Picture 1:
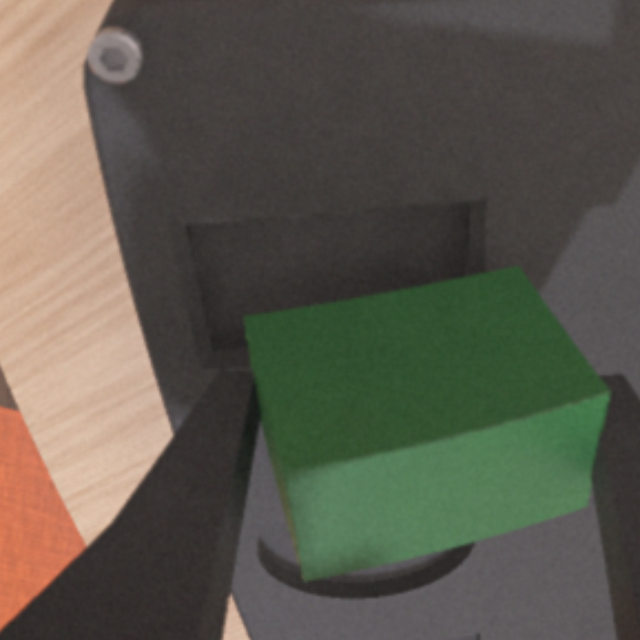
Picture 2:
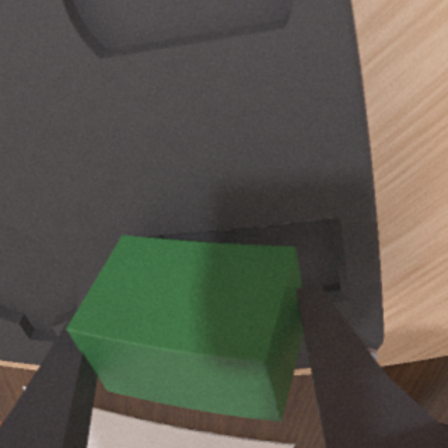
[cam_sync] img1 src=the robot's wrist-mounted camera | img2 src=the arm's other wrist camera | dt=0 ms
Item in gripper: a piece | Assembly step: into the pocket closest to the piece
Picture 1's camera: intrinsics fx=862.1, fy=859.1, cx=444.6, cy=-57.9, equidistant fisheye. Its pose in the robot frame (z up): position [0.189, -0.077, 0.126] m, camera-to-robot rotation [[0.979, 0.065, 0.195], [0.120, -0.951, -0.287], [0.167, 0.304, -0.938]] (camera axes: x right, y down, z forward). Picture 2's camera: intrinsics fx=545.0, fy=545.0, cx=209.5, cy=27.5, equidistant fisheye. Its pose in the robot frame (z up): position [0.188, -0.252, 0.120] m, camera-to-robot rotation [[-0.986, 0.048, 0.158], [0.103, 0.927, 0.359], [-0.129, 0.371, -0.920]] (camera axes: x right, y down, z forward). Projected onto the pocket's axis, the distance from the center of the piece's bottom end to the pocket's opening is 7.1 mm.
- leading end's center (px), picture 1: (387, 354)
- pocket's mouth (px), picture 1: (335, 292)
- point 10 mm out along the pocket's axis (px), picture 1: (340, 340)
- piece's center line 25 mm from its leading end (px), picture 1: (448, 486)
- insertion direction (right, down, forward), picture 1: [-0.17, -0.30, 0.94]
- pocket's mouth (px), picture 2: (252, 272)
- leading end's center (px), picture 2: (215, 278)
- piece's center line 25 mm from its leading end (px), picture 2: (177, 373)
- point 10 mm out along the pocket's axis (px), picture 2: (248, 304)
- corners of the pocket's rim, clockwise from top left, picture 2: (157, 241), (331, 224), (341, 296), (185, 308)
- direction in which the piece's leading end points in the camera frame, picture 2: [0.29, -0.41, 0.86]
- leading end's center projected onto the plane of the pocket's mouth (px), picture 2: (219, 255)
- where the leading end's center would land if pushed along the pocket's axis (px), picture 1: (382, 320)
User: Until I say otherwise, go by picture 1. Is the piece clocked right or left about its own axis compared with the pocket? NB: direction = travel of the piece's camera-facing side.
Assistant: right
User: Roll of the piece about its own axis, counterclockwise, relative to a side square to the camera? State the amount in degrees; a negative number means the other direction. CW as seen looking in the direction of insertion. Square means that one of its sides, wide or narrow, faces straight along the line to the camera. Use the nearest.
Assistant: -15
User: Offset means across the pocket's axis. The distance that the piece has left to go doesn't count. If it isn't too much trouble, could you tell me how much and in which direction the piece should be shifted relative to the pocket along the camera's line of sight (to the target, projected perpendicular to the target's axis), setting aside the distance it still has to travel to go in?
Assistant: 6.6 mm toward the camera
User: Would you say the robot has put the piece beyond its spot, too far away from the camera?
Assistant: Yes
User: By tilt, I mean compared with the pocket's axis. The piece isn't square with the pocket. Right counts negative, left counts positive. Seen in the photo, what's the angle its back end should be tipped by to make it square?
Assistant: 10°
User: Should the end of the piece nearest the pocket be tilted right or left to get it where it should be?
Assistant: right
